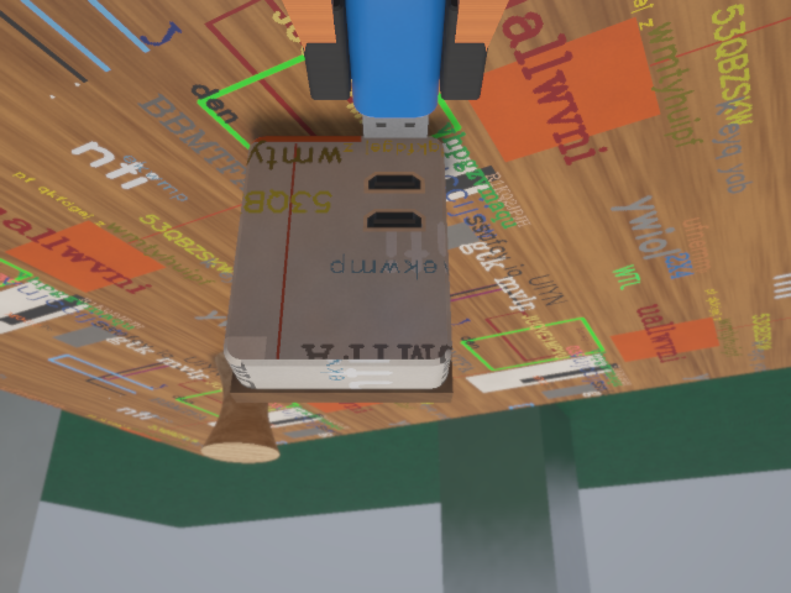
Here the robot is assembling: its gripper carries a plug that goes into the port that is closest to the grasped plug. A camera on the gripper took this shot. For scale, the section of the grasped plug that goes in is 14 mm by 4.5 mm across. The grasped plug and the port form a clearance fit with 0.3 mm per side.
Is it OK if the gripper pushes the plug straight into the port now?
Yes. It's lined up and straight, so push it straight in.
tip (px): (395, 130)
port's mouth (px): (394, 220)
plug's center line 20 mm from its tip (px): (395, 62)
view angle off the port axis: 34°
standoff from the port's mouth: 35.6 mm
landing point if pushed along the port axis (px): (395, 219)
